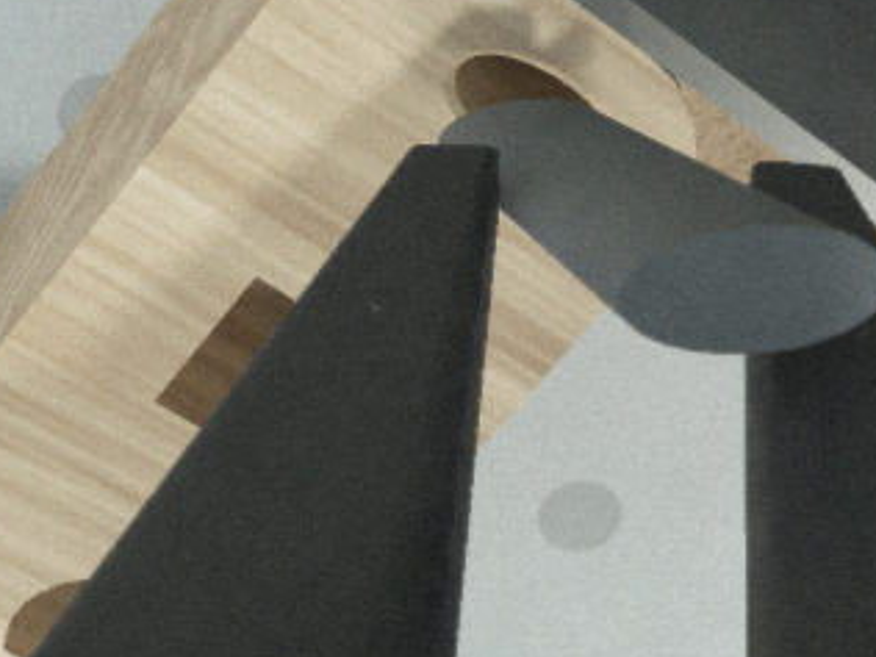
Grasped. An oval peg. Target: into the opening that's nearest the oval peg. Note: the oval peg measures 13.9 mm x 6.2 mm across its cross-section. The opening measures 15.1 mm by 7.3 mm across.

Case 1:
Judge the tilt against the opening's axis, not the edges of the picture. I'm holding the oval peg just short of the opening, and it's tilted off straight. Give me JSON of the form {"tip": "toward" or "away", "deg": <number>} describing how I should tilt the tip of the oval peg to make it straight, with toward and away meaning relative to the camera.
{"tip": "toward", "deg": 16}

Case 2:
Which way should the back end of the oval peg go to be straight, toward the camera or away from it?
Away from the camera, by 16°.

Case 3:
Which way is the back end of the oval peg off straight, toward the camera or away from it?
Toward the camera, by 16°.

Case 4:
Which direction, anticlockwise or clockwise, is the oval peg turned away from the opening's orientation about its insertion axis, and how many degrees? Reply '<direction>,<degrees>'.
anticlockwise,37

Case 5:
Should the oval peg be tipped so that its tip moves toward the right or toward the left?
Its tip should move toward the right.

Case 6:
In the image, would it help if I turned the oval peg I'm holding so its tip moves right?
Yes

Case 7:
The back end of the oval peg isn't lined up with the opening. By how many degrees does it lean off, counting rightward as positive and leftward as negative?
+11°

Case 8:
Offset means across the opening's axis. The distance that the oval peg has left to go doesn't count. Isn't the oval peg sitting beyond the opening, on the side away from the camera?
No

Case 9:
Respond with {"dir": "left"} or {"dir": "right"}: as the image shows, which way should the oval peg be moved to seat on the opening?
{"dir": "right"}
